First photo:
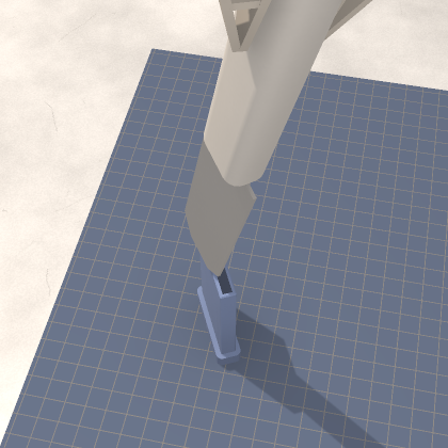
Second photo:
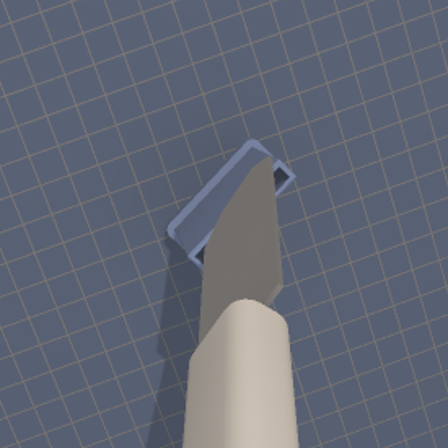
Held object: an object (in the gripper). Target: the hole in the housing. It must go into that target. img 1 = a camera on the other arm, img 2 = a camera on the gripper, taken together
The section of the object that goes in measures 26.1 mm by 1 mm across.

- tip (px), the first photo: [199, 251]
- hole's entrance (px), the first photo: [216, 260]
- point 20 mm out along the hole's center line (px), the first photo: [216, 226]
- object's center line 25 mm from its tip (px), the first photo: [209, 223]
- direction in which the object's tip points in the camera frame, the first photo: [-0.16, 0.28, 0.95]
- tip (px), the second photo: [237, 191]
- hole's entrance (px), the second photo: [242, 216]
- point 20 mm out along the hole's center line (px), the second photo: [254, 229]
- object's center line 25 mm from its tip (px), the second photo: [237, 235]
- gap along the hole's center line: 3 mm
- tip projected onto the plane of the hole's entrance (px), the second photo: [236, 189]
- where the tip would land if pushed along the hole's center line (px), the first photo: [199, 255]

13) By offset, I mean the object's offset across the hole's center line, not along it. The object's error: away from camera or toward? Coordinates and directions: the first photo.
Away from the camera.

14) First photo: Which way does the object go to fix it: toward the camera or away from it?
Toward the camera, 2 mm.

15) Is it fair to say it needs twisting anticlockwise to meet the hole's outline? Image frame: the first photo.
No

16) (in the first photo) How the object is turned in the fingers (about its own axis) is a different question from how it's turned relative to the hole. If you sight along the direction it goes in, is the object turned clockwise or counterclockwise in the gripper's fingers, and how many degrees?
Counterclockwise, 12 degrees

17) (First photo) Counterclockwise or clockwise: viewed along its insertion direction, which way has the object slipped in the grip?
It has slipped counterclockwise in the grip.

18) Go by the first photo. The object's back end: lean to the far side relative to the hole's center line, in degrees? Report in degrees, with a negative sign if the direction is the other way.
-14

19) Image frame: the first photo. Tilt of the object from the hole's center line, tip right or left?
left

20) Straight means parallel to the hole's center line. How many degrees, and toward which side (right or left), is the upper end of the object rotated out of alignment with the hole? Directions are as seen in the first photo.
9° to the right

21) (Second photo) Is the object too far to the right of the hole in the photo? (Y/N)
N

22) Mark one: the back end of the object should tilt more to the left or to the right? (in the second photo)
right

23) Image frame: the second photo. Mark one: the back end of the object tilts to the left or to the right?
left
